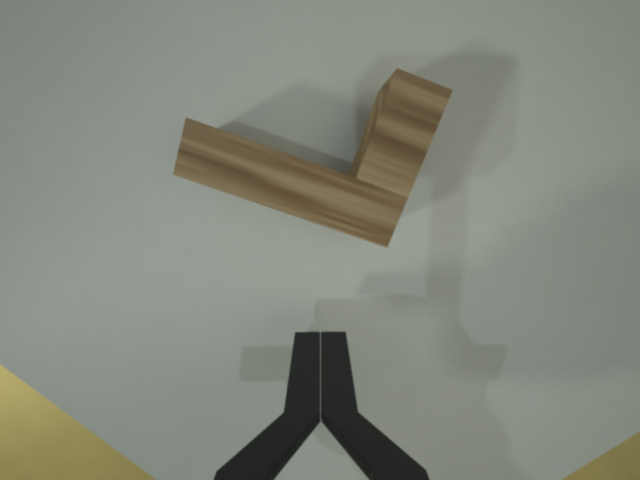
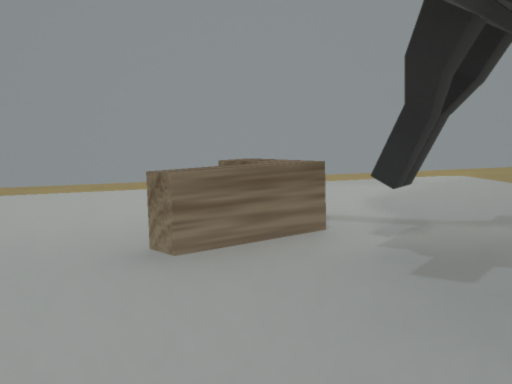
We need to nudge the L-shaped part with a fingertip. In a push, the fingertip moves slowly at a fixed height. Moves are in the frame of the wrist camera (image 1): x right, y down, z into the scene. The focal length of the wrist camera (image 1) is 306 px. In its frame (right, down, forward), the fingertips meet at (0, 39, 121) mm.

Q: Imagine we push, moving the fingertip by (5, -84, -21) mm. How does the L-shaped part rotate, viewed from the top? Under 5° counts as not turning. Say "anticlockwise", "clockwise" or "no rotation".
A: anticlockwise

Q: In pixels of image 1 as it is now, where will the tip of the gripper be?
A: (335, 101)

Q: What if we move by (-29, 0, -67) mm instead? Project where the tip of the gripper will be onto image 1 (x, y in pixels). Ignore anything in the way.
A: (154, 463)

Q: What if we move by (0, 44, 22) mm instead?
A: (320, 417)
